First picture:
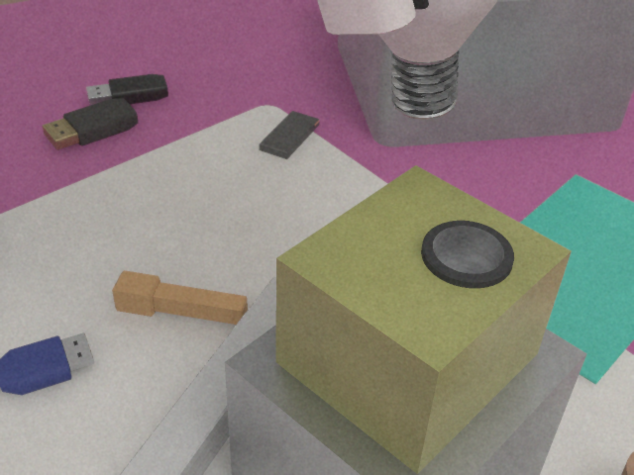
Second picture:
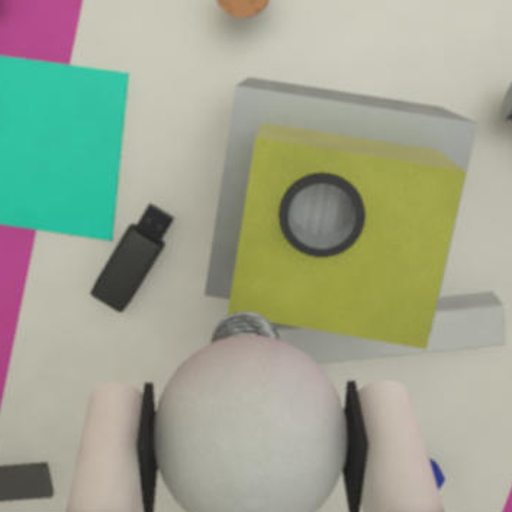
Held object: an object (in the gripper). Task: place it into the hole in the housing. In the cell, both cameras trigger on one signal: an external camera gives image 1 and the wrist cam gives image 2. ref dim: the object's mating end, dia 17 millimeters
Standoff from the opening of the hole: 23.1 mm
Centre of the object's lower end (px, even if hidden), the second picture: (245, 340)
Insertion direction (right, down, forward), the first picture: [-0.03, 0.75, 0.66]
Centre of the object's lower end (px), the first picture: (424, 102)
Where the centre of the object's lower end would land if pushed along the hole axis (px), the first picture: (414, 173)
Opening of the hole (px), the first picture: (468, 249)
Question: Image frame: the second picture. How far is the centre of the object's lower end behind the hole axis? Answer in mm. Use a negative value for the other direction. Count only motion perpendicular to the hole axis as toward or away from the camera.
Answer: 27.0
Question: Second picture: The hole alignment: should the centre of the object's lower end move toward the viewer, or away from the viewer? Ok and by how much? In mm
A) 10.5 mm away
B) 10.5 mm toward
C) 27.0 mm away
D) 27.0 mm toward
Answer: D
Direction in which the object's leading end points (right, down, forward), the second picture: [0.00, -0.29, 0.96]
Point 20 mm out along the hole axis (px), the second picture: (324, 235)
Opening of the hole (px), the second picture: (321, 216)
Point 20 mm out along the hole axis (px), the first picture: (481, 185)
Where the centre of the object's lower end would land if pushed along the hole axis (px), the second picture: (250, 308)
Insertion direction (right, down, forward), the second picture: [0.10, -0.21, 0.97]
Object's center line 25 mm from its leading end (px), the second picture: (247, 394)
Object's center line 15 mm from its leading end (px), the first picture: (424, 50)
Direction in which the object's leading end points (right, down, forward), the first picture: [0.08, 0.72, 0.69]
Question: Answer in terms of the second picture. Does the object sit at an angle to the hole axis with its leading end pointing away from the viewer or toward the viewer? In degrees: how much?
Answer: 4 deg toward
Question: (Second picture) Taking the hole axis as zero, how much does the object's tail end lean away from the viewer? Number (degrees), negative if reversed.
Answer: 4
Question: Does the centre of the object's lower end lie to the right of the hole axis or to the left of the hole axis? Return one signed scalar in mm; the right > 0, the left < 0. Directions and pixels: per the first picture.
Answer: -17.2
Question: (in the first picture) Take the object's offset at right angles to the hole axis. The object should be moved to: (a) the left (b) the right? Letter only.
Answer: b
